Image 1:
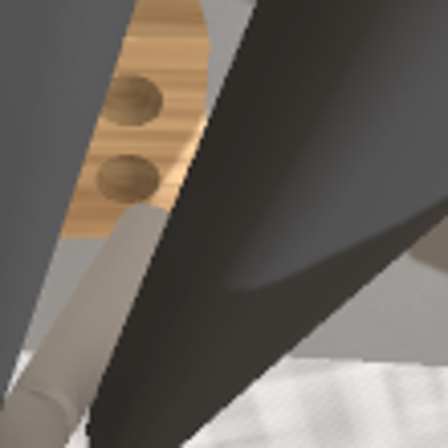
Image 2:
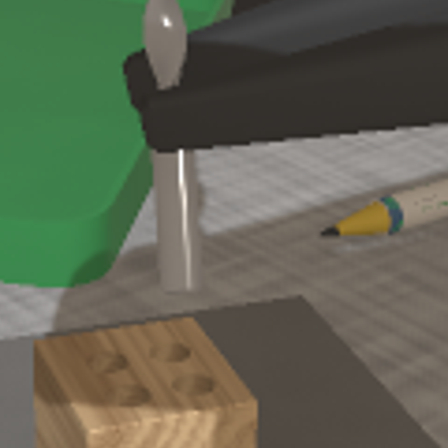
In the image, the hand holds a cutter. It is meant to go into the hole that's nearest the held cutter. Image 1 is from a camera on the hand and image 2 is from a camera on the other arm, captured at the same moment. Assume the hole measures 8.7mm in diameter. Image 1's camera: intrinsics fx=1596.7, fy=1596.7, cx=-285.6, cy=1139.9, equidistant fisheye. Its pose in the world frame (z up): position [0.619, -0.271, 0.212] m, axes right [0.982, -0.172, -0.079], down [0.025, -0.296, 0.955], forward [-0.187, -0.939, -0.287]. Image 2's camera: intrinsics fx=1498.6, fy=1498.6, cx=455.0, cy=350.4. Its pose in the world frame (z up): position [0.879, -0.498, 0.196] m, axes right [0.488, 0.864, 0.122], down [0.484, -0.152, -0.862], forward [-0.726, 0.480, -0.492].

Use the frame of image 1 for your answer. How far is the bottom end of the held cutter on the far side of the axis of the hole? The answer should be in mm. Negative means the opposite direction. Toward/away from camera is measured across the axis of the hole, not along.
3.6

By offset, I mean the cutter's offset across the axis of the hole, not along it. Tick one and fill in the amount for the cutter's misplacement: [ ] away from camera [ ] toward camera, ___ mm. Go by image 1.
Away from camera, 3.6 mm

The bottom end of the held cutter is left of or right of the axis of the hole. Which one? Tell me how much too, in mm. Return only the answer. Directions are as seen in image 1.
right, 0.8 mm

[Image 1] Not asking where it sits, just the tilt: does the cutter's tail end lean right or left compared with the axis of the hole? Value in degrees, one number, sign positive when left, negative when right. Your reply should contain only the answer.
23
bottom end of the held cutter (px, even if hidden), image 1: [154, 227]
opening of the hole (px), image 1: [129, 101]
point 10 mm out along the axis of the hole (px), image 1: [136, 145]
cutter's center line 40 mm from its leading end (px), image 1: [31, 430]
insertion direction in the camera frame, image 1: [0.08, -0.95, 0.29]
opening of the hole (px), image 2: [193, 384]
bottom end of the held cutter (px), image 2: [182, 292]
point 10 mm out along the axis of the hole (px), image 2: [195, 341]
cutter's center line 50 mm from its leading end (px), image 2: [164, 29]
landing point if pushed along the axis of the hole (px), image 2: [179, 390]
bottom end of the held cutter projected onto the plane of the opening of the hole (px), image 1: [138, 121]
